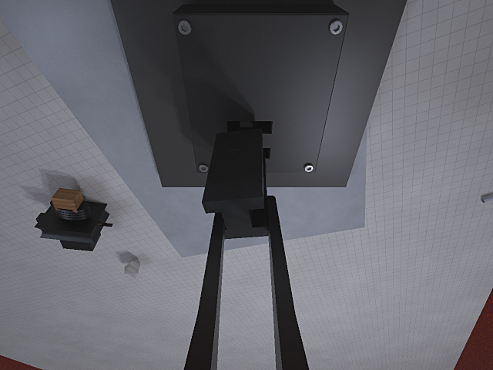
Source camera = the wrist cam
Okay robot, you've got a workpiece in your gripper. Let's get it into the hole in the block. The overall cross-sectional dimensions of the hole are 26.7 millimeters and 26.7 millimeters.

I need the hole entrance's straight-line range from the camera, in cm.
17.1 cm

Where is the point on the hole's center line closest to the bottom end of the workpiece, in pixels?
(249, 149)

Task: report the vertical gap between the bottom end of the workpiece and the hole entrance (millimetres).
9

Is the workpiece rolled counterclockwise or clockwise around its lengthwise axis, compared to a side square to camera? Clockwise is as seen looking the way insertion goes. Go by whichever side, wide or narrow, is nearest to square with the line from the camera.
Counterclockwise

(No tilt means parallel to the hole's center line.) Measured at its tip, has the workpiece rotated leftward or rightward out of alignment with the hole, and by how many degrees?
Rightward, 2°

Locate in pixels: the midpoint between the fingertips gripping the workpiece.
(246, 198)

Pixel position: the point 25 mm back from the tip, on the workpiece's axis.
(240, 175)

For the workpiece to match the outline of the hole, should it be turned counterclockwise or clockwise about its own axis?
Clockwise

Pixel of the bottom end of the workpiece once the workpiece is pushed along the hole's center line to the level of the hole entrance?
(242, 141)

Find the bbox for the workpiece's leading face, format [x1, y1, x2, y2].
[218, 128, 265, 168]

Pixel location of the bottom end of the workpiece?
(242, 149)

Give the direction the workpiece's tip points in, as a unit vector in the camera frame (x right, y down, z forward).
[0.03, -0.66, 0.75]

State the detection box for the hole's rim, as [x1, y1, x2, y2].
[227, 121, 271, 158]

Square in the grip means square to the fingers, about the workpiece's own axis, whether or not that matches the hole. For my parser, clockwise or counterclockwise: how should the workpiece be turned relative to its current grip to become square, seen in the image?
clockwise

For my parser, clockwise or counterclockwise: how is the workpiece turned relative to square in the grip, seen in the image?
counterclockwise
